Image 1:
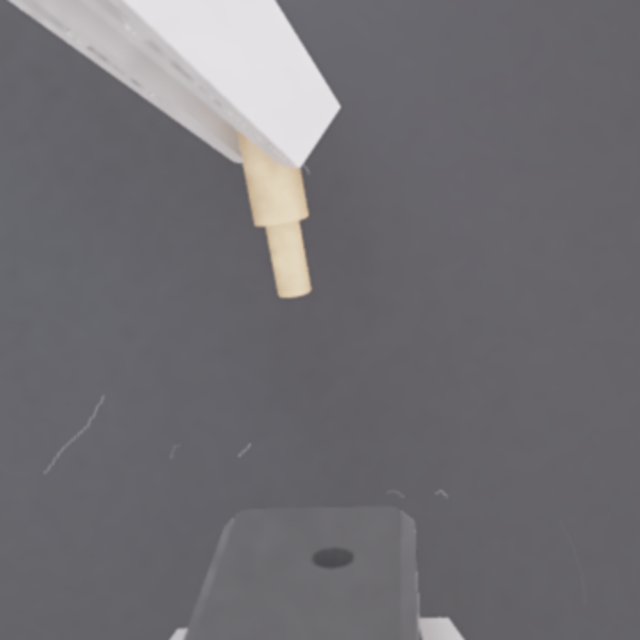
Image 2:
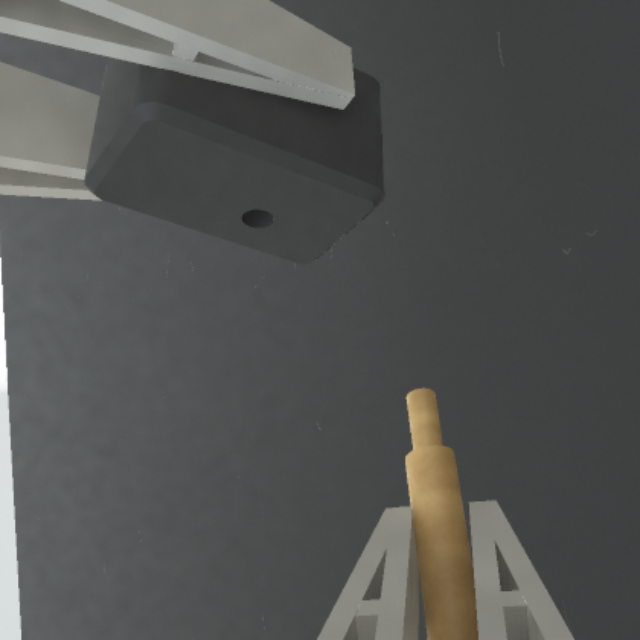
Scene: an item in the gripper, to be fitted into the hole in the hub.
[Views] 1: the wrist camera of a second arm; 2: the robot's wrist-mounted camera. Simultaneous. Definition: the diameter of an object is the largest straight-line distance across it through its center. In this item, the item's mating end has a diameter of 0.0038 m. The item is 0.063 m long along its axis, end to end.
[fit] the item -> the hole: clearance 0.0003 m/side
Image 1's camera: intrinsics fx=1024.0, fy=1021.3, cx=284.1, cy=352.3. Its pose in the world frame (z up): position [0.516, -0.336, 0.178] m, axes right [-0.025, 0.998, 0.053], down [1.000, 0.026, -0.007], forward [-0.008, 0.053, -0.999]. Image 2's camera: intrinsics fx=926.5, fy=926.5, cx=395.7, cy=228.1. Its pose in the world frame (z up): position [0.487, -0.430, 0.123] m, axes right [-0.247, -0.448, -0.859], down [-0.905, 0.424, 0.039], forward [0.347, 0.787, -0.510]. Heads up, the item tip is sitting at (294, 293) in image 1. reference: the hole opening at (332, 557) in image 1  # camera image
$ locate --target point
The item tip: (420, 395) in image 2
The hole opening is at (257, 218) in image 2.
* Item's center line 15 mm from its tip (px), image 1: (271, 163)
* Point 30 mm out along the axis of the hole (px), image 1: (313, 264)
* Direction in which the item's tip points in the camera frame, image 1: [0.18, 0.95, 0.26]
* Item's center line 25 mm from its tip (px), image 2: (449, 592)
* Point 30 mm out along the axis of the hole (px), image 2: (246, 432)
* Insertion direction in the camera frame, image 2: [-0.04, -0.83, 0.56]
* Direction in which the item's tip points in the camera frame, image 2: [-0.11, -0.77, 0.63]
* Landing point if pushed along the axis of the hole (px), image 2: (412, 251)
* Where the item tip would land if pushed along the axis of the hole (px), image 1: (307, 470)
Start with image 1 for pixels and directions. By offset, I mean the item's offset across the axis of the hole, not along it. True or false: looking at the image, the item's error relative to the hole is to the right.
False
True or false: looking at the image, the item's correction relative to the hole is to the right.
True
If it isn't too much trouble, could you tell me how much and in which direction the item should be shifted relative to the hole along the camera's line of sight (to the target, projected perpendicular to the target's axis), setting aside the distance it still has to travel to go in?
23 mm toward the camera
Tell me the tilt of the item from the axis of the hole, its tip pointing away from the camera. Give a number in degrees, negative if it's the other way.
-1
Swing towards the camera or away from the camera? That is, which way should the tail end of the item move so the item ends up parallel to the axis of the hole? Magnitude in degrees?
Towards, 1°
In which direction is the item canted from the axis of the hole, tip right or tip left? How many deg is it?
Right, 6°
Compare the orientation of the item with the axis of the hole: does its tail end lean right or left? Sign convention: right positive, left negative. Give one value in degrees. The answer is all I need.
-6
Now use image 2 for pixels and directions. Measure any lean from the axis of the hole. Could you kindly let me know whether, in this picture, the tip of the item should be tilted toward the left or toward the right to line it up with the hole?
The tip should be tilted toward the right.
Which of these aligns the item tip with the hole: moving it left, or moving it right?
Left
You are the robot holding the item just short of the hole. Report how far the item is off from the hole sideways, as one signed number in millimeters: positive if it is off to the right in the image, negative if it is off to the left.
+21 mm
